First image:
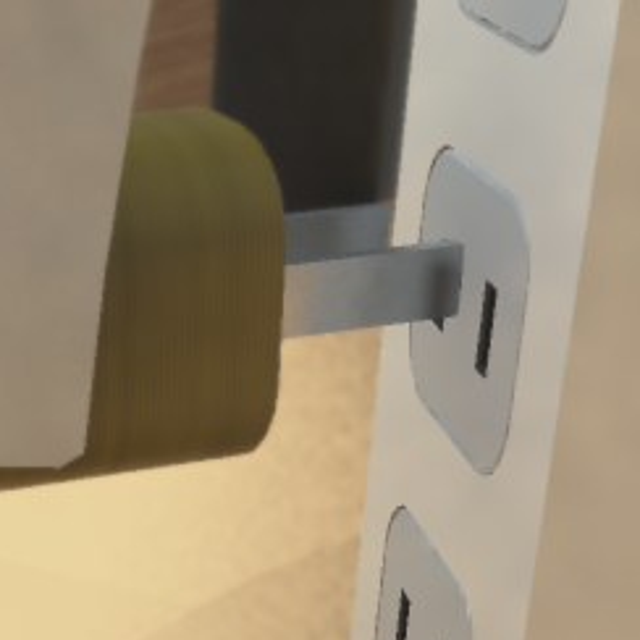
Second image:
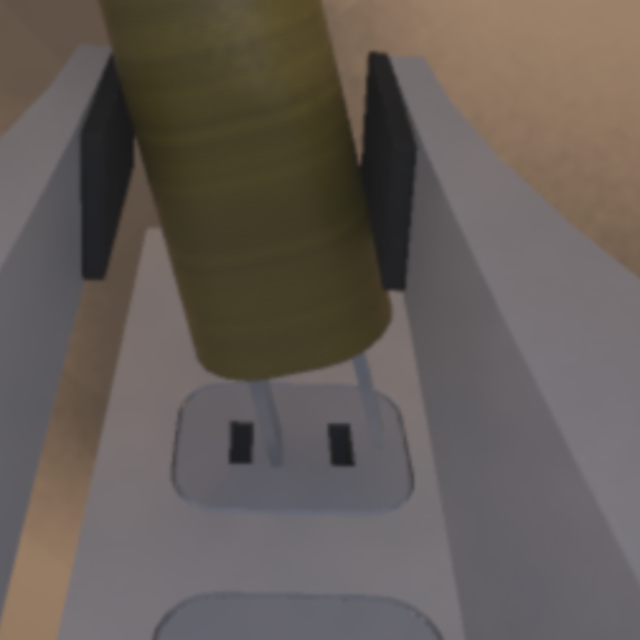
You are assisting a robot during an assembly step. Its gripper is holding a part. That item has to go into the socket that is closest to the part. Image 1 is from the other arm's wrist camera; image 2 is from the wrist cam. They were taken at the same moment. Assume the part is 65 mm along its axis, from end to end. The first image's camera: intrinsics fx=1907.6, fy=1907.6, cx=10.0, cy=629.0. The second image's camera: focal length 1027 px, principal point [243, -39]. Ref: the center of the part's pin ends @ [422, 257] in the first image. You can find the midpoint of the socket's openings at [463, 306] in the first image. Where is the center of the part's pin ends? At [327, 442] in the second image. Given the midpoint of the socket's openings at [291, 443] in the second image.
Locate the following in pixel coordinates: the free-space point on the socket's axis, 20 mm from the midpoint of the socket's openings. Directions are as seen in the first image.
[236, 310]
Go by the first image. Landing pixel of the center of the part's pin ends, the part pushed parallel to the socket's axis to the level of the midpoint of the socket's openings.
[453, 257]
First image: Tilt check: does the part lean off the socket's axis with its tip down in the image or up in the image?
Up
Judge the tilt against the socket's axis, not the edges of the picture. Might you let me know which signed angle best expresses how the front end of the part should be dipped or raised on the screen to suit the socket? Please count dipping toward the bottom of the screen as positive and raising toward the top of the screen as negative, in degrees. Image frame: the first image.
+6°
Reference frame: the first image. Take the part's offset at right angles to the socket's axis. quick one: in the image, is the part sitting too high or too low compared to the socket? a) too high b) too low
a
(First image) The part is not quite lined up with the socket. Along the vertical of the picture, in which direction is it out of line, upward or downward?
Upward
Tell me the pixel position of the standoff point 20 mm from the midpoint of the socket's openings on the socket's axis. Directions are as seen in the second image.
[294, 303]
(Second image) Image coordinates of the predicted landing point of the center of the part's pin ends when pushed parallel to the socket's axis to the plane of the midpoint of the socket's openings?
[326, 461]
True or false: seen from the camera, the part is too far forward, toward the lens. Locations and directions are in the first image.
False
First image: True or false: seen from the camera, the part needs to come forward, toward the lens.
True
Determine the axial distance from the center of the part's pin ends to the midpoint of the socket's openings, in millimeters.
2.8
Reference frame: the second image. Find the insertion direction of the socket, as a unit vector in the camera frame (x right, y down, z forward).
[-0.01, 0.97, 0.24]
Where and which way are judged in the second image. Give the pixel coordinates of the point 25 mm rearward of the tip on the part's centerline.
[281, 261]
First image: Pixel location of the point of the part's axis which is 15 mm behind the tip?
[267, 276]
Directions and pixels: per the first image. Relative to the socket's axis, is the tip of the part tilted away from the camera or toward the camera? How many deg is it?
13° away
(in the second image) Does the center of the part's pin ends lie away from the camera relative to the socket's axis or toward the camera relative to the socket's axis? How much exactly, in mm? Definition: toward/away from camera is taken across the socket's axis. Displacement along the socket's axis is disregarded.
2.9 mm toward
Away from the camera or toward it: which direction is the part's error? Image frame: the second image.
Toward the camera.
